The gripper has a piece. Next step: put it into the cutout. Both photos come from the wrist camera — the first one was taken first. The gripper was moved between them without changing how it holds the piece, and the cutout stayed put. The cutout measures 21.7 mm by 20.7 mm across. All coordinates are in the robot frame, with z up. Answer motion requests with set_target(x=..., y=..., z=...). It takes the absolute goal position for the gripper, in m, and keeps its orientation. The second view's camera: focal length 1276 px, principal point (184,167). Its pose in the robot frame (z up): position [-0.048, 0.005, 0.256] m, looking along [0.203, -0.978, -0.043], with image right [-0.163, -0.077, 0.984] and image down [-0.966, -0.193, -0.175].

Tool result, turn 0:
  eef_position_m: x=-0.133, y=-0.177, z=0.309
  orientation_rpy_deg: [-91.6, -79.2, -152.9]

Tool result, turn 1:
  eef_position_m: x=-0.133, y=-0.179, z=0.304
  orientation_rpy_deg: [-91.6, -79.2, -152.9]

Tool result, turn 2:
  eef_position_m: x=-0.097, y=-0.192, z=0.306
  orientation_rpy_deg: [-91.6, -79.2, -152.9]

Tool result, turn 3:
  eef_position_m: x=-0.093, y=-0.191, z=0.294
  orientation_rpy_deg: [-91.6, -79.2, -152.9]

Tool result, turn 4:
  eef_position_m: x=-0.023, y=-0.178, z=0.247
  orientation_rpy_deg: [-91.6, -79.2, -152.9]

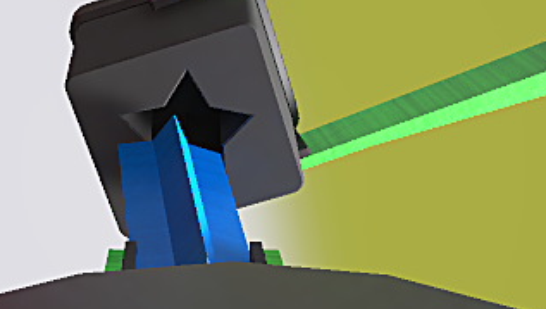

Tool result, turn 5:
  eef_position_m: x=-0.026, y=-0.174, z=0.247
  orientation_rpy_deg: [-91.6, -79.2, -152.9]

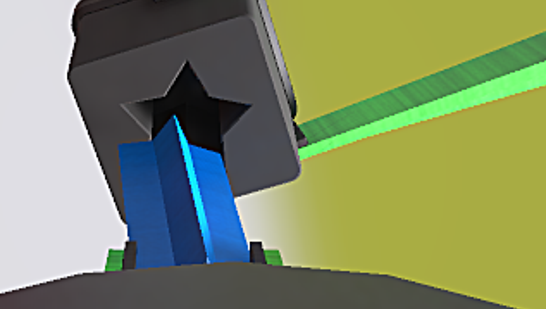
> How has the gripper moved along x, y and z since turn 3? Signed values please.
x=0.067, y=0.017, z=-0.047

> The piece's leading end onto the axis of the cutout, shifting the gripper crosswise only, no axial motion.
set_target(x=-0.023, y=-0.172, z=0.251)
